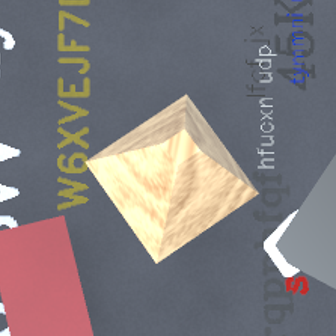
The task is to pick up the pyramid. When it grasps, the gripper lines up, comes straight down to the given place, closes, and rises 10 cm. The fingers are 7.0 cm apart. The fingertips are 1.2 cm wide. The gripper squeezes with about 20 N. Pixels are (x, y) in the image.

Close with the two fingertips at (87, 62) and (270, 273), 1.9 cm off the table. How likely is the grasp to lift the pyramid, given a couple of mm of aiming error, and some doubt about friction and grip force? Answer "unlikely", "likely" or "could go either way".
likely
